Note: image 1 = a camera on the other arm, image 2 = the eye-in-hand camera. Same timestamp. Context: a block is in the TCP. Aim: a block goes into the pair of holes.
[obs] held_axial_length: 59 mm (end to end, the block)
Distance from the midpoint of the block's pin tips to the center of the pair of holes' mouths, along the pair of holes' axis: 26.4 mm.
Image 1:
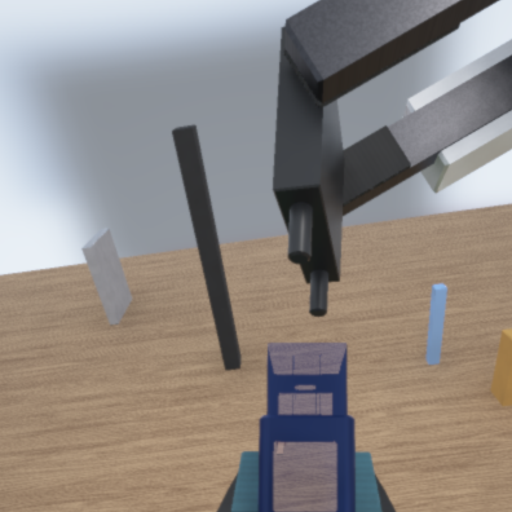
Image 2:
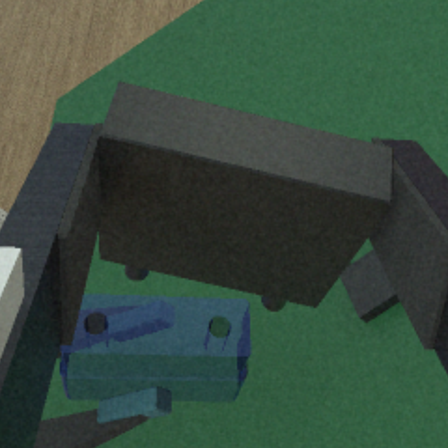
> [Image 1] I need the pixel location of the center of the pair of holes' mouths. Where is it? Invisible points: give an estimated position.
(306, 373)

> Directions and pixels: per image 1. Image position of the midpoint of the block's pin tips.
(309, 290)

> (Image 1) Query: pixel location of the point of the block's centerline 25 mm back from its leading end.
(313, 207)

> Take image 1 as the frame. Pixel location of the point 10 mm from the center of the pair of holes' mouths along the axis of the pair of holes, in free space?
(306, 335)

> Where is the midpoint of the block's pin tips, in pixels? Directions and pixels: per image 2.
(205, 286)

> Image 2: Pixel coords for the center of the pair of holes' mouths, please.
(158, 324)

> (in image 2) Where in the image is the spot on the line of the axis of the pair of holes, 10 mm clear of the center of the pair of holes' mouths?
(160, 309)

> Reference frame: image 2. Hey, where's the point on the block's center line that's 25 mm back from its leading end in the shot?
(221, 237)

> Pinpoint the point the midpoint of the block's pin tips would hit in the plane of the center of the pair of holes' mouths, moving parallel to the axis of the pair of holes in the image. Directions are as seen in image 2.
(195, 329)

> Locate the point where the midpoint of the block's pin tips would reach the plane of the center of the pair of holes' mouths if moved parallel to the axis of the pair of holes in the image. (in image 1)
(309, 382)

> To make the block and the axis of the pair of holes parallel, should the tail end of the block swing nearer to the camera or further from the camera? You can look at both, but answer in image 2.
Further

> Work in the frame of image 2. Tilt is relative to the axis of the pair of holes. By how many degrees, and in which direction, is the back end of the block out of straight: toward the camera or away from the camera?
2°, toward the camera

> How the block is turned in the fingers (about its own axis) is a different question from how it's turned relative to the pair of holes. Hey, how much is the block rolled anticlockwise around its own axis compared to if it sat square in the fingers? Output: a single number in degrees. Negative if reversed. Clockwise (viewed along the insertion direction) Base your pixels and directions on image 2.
-11

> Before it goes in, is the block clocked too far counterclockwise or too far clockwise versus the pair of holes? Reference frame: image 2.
clockwise

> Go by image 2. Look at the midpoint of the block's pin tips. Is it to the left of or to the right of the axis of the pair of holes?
Right
